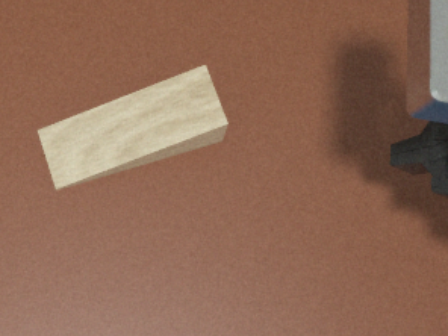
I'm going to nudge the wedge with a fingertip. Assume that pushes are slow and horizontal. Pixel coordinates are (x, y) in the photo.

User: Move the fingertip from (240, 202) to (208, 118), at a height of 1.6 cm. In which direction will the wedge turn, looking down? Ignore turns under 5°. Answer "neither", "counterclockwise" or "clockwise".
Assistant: counterclockwise
